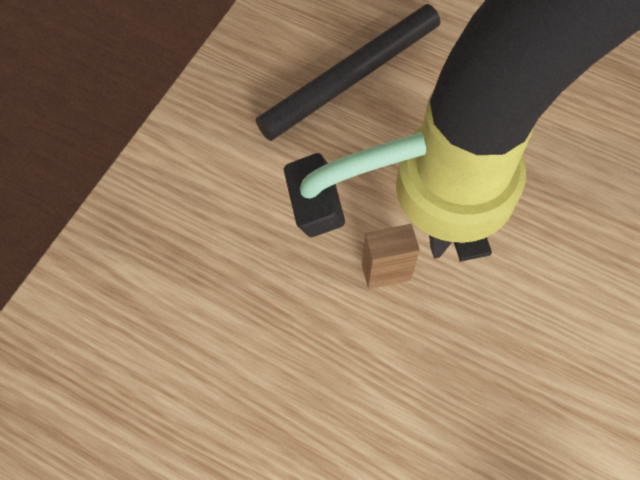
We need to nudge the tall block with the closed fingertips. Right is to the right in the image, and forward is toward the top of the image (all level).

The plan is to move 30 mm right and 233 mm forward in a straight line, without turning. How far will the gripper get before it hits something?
All the way
